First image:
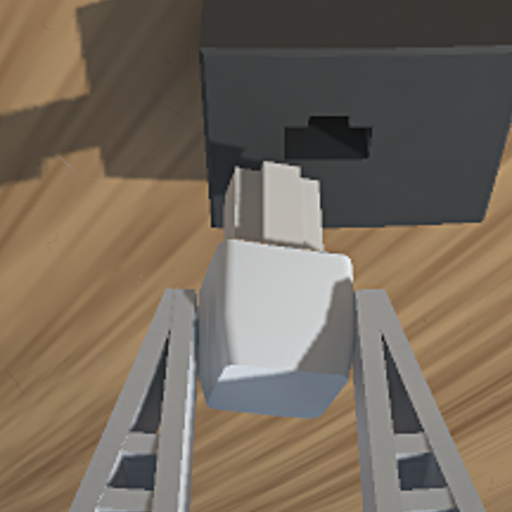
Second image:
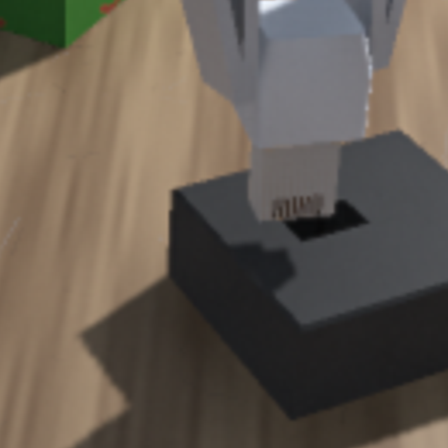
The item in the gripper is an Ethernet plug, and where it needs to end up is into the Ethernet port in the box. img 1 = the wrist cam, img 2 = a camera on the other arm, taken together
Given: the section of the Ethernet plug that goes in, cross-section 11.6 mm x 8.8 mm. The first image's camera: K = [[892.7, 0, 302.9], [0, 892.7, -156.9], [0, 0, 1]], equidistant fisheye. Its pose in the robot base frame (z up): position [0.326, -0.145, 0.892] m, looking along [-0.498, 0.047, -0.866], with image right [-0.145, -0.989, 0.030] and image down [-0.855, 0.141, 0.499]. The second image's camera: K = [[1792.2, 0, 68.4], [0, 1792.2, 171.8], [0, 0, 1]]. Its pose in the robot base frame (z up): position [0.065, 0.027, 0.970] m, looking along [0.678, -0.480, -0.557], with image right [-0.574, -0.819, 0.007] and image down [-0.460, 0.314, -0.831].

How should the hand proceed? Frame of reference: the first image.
Twist the Ethernet plug 15° anticlockwise, as seen from its rear end. Move the Ethernet plug 8.1 mm to the right and 1.9 mm toward the viewer. Then slide it straight in.
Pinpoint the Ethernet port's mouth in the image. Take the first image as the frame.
(327, 143)
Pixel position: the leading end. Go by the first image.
(271, 187)
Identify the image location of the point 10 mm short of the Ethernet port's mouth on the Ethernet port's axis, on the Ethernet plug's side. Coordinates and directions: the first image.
(331, 198)
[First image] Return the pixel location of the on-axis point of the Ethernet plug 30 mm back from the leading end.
(275, 377)
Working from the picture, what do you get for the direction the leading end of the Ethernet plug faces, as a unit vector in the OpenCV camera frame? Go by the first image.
[-0.04, -0.47, 0.88]
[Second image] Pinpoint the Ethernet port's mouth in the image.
(323, 220)
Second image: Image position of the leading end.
(290, 207)
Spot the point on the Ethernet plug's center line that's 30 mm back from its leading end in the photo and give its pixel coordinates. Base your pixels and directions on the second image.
(304, 30)
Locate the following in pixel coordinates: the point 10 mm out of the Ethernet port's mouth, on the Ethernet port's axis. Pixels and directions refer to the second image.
(329, 166)
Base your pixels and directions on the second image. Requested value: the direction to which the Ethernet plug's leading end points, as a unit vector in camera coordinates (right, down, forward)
[0.00, 0.85, 0.53]
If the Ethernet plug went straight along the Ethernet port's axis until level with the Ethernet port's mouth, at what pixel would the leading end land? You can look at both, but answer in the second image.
(287, 240)
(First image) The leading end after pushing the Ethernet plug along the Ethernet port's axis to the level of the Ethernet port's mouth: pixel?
(271, 154)
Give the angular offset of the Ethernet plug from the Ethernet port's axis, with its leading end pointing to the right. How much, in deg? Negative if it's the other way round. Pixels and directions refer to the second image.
1
